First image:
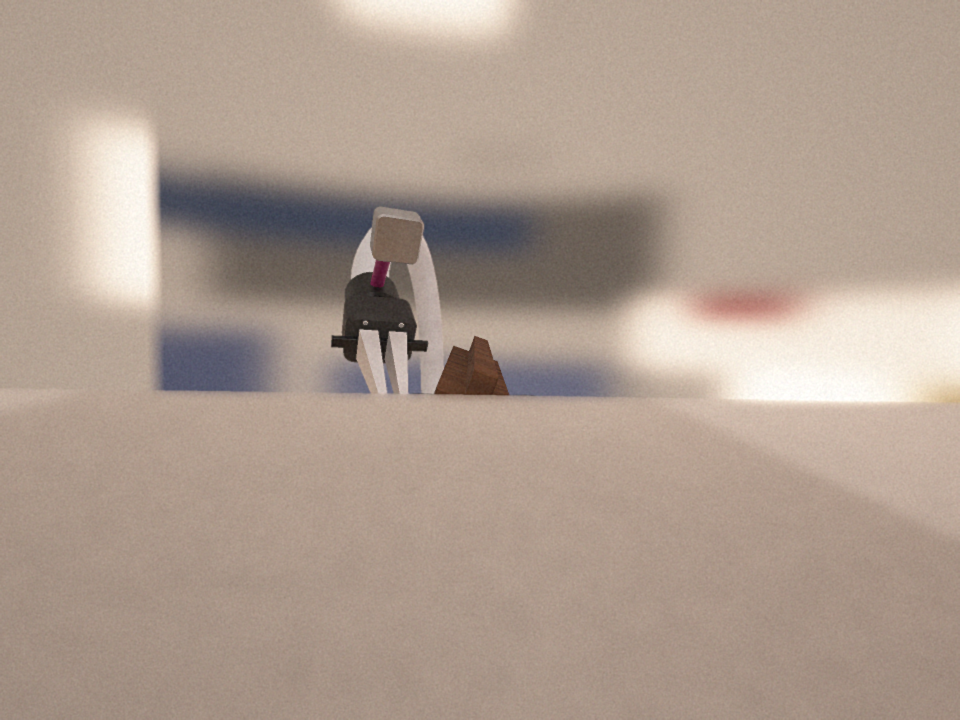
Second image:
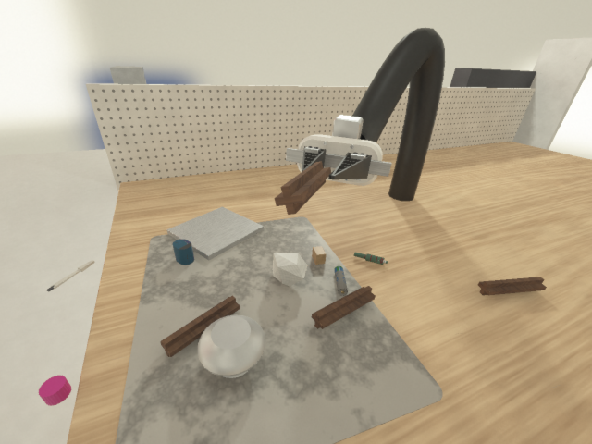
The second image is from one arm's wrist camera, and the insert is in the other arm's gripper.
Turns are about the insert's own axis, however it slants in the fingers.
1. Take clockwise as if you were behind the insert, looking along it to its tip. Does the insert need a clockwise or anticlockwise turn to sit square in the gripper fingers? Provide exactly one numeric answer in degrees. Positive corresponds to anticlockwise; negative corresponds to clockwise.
+19
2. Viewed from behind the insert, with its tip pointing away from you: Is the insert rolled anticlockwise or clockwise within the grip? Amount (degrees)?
19 degrees clockwise
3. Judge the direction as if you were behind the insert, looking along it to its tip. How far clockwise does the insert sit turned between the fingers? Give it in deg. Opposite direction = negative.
+19
